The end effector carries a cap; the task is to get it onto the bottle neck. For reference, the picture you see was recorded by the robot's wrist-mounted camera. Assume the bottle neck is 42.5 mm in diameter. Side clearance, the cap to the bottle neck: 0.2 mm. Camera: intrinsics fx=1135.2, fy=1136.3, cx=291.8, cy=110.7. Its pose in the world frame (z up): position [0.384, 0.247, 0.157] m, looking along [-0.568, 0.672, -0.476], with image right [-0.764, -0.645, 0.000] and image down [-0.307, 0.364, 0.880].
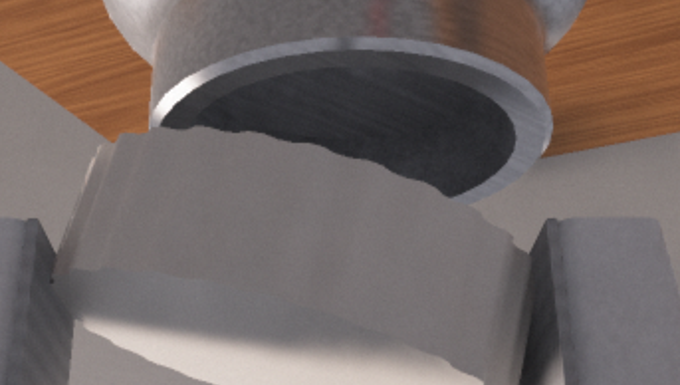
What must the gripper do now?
Tilt the cap's back end 15 deg right and 3 deg toward the camera, pivoting on its leading end. Move the cap 4 mm right and 3 mm toward the camera. Then slide it straight on.

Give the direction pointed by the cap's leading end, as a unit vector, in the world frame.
[-0.16, -0.22, -0.96]

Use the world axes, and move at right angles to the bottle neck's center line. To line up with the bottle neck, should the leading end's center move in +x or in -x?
-x

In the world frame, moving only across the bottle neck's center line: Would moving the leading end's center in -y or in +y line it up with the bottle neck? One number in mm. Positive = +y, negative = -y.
-5

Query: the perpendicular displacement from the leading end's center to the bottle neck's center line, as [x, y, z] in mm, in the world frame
[-1.0, -5.3, 0.0]

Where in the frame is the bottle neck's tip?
[349, 150]

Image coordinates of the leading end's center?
[309, 233]

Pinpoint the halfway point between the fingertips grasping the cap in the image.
[292, 258]

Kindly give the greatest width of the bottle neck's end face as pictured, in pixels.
389 px

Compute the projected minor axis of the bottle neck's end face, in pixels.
174 px

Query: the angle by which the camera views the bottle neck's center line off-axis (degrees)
64 deg

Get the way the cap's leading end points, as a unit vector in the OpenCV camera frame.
[0.27, -0.87, 0.41]

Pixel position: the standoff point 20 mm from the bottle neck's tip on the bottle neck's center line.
[354, 334]

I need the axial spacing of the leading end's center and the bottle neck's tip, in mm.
8 mm

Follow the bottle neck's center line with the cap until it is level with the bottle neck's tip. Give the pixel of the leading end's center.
[309, 164]

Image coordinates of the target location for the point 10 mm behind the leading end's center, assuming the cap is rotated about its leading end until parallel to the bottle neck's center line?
[310, 326]
